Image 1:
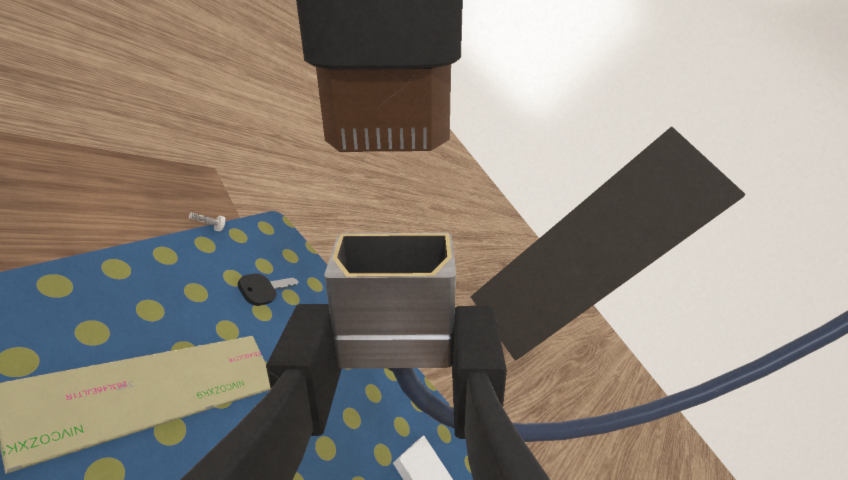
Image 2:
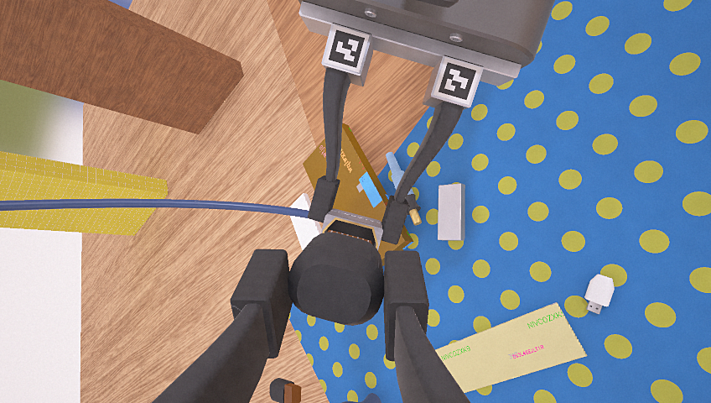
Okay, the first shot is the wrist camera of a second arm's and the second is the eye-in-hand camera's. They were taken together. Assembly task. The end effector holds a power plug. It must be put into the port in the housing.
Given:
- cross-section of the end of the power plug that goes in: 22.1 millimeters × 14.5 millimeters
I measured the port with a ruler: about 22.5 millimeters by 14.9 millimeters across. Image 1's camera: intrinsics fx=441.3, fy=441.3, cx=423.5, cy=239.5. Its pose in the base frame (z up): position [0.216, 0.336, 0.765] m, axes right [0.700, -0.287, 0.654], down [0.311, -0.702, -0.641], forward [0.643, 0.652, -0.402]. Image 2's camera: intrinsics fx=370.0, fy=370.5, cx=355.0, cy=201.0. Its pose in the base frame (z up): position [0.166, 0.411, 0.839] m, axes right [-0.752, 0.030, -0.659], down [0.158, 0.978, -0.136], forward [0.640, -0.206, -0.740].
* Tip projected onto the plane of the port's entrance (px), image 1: [393, 252]
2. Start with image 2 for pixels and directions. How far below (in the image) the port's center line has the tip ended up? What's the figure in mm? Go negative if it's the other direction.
+0.1
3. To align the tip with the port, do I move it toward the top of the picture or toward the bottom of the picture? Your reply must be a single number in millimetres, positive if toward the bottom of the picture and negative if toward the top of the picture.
-0.1
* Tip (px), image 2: [345, 254]
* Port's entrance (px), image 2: [349, 241]
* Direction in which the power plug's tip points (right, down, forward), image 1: [0.01, 0.87, 0.50]
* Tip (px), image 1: [387, 139]
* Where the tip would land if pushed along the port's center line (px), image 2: [349, 241]
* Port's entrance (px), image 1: [392, 253]
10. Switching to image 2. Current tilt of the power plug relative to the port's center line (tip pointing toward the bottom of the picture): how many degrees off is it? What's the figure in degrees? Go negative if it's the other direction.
0
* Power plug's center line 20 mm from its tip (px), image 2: [340, 269]
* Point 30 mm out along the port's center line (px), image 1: [385, 105]
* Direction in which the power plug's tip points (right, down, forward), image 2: [0.04, -0.09, 1.00]
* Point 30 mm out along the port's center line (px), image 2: [344, 258]
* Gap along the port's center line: 24.0 mm
